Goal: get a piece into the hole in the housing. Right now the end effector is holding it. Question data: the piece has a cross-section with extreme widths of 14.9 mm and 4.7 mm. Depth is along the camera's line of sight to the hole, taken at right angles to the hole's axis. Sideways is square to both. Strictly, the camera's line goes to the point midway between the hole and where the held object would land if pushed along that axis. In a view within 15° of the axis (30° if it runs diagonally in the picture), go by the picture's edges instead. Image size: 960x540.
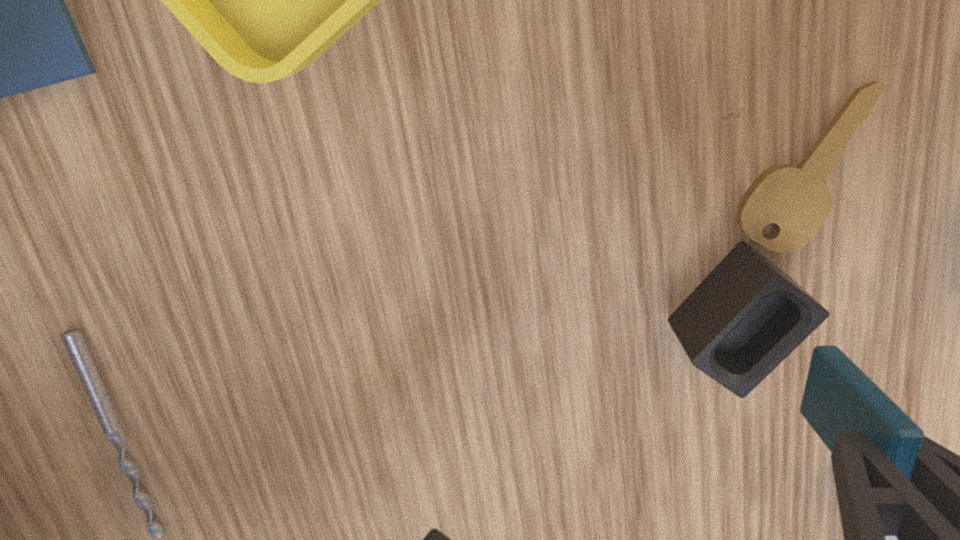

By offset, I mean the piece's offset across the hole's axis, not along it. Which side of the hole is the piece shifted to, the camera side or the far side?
The far side, 3.4 mm.
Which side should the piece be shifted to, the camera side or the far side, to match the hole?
The camera side, 3.4 mm.
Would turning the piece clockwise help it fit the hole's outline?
Yes.
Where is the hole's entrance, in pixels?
(759,339)
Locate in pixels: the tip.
(816,378)
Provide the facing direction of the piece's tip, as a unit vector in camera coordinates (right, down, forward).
[0.00, -0.38, 0.92]
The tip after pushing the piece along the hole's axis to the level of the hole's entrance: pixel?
(782,339)
